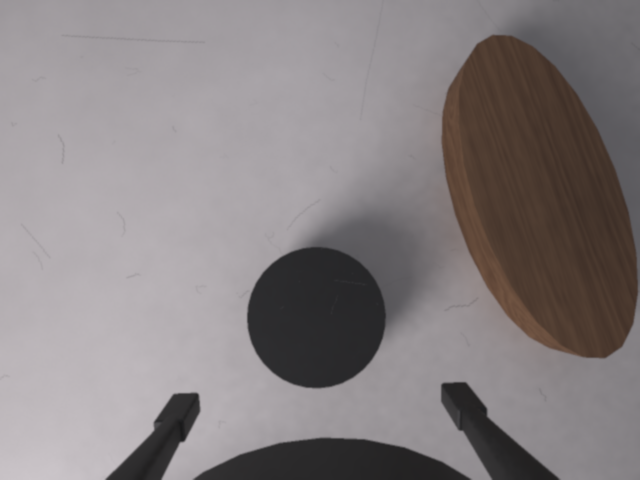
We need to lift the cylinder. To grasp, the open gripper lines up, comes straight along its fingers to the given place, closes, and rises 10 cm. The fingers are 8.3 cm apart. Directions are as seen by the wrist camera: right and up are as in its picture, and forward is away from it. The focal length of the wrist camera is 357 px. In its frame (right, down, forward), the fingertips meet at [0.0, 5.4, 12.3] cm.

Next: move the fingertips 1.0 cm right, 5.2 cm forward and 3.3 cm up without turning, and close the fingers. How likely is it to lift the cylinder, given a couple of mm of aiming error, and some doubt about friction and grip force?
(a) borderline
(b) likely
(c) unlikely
a
